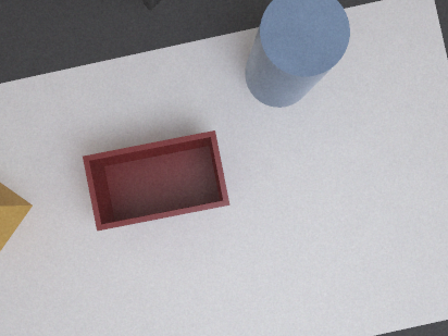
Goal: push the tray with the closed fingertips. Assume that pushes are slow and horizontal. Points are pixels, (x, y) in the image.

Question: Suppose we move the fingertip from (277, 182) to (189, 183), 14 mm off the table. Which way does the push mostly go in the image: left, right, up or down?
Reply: left

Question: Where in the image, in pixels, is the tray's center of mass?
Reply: (160, 182)

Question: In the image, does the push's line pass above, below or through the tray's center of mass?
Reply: Through it

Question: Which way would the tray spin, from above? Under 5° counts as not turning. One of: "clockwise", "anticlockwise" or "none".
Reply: none
